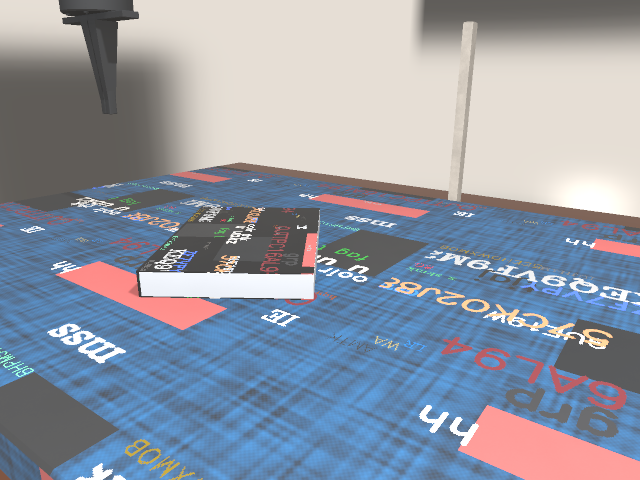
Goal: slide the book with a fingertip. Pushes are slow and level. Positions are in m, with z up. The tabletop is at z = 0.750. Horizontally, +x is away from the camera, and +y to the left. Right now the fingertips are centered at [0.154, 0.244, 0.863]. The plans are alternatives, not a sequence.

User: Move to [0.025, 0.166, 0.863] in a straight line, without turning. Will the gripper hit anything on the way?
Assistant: No.

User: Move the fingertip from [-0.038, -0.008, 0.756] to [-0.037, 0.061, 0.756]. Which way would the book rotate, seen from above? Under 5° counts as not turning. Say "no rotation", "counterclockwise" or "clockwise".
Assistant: clockwise

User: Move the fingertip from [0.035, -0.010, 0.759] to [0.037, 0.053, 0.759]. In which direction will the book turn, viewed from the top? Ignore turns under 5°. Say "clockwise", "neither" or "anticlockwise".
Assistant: neither

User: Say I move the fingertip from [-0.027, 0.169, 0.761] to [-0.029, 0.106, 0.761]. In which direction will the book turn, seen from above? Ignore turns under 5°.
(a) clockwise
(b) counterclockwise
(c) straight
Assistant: b

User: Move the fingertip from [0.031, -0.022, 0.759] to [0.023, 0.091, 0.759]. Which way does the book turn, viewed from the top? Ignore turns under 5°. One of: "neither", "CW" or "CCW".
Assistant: CW

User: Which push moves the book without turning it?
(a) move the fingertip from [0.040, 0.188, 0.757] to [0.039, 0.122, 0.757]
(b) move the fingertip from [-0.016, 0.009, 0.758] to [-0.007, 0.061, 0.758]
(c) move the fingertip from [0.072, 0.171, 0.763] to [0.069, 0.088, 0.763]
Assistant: (a)

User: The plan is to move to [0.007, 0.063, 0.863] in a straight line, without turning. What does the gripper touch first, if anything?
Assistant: Nothing

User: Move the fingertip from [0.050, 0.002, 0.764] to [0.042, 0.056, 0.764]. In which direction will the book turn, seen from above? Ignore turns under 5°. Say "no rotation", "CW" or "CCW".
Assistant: no rotation

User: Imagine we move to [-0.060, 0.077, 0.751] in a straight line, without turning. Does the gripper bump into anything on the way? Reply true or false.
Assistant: true

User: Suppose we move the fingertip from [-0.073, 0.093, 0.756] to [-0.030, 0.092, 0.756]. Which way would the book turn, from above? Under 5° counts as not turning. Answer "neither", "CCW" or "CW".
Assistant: neither

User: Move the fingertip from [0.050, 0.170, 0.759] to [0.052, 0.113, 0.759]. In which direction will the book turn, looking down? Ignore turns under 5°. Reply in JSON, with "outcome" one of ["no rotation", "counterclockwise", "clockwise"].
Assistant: {"outcome": "clockwise"}

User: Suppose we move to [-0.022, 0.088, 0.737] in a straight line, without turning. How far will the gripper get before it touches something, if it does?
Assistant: About 0.197 m

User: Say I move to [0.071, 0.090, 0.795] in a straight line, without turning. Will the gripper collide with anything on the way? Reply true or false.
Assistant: false

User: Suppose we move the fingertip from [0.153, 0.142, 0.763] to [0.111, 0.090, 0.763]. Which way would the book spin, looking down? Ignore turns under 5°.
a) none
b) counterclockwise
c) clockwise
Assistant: c
